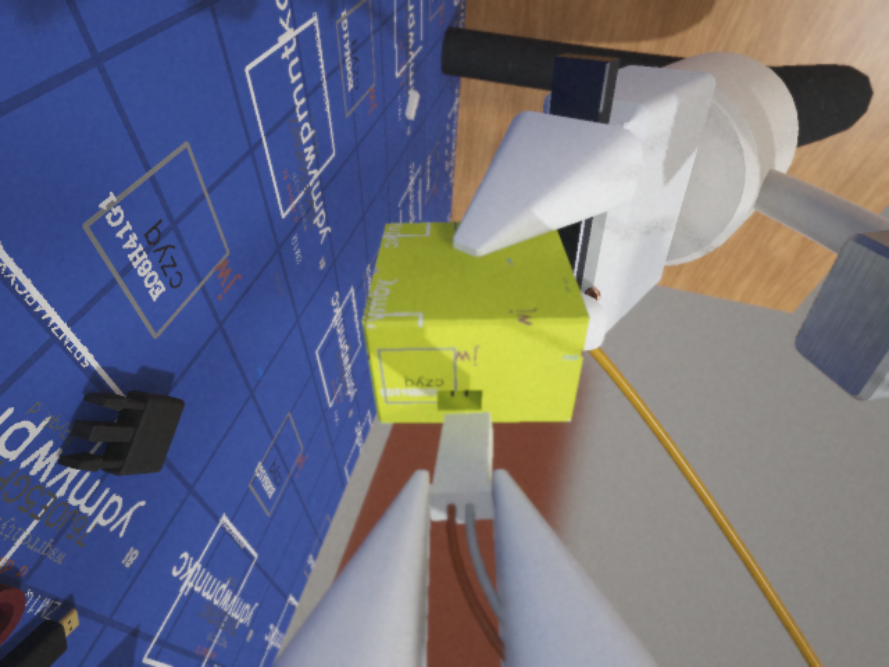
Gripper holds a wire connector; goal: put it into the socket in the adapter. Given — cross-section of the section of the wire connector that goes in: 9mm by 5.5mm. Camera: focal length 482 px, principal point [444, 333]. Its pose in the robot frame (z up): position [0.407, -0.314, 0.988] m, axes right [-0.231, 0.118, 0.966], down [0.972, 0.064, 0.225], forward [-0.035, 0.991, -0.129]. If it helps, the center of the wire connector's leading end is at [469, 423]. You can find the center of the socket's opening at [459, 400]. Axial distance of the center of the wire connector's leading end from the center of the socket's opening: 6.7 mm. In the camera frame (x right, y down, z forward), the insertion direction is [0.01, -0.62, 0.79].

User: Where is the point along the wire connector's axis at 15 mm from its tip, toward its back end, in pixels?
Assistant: [463, 477]
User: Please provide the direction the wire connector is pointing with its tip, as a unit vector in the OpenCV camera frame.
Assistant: [0.11, -0.46, 0.88]
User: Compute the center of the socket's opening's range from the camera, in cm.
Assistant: 10.3 cm
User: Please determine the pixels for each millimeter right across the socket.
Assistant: 4.7
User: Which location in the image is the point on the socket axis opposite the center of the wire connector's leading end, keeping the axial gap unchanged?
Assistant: [459, 424]
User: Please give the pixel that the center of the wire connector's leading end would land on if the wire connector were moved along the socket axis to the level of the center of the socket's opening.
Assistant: [468, 399]
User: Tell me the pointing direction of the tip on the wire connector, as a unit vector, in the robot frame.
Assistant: [-0.50, 0.86, -0.11]
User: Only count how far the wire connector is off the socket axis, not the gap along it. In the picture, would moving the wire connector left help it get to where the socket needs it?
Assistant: Yes
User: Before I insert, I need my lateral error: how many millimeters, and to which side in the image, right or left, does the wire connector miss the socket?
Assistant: 1.8 mm, right
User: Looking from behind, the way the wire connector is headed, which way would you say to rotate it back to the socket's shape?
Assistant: Clockwise.
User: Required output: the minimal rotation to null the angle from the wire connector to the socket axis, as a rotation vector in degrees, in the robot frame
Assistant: [-6, -2, 10]
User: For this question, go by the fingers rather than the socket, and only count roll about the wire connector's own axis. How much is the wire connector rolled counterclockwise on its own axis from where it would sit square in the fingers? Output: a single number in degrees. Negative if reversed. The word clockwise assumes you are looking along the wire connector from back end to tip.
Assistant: 7
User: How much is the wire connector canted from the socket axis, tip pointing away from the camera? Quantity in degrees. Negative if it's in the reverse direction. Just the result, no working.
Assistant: 11
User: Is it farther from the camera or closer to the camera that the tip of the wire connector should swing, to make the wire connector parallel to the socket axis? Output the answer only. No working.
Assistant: closer
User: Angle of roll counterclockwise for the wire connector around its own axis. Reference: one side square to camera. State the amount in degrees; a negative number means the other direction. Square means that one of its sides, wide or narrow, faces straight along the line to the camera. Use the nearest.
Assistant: 12
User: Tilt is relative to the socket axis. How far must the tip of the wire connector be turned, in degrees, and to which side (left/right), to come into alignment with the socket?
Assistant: 5 degrees, left
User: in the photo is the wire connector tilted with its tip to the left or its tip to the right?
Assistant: right
